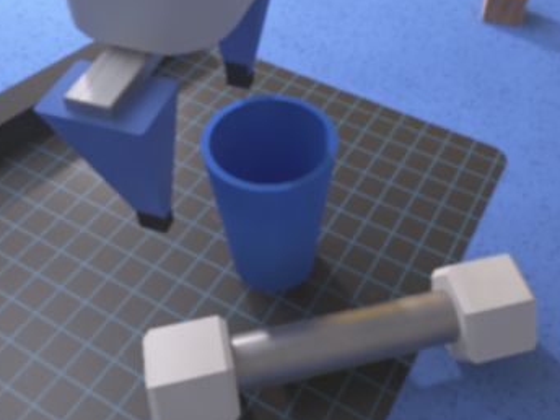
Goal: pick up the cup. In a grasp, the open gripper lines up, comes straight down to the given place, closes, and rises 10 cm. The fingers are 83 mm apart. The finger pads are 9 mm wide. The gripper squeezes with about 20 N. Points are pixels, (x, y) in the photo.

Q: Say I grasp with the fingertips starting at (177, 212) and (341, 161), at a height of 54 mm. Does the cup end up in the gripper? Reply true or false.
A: true
